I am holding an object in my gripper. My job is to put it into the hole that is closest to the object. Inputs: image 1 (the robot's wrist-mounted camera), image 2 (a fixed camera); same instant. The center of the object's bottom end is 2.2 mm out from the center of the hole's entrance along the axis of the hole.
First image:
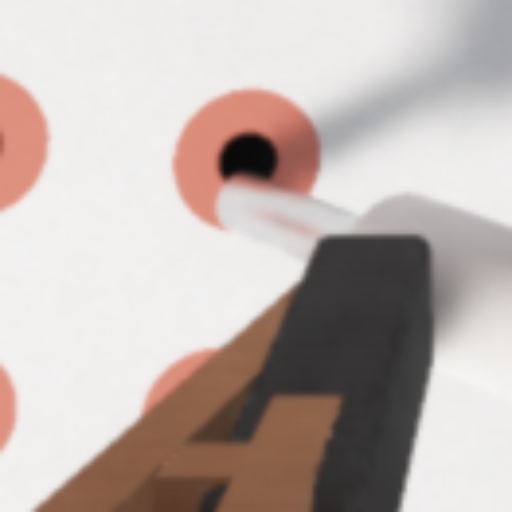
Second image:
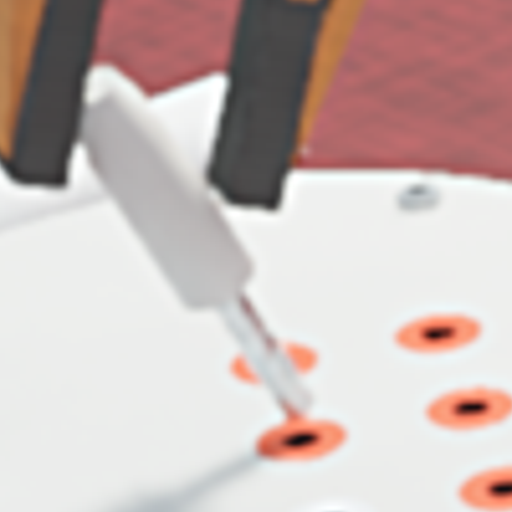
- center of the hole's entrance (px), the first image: (247, 161)
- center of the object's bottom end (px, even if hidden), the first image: (238, 201)
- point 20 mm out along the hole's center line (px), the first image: (312, 249)
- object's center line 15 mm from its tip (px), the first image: (369, 253)
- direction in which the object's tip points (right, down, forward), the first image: [-0.66, -0.12, 0.74]
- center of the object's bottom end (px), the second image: (302, 411)
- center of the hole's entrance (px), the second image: (301, 440)
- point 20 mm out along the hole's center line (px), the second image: (272, 268)
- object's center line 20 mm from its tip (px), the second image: (208, 268)
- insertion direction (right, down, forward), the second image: [0.04, 0.82, 0.57]
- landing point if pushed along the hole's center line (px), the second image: (305, 429)
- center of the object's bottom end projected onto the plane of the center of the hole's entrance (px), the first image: (232, 192)

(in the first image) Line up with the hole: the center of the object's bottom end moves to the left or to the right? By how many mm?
1.1 mm right

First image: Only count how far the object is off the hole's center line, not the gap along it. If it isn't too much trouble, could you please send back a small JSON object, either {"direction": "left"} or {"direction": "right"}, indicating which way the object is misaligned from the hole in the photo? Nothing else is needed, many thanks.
{"direction": "left"}

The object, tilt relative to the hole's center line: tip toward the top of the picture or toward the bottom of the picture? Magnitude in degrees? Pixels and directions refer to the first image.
0°

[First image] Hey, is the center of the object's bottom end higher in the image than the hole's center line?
no

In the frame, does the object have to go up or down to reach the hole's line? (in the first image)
It has to go up in the frame.

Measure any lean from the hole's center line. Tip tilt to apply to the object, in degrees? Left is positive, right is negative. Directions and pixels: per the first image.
-21°

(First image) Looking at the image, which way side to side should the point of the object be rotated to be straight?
Right
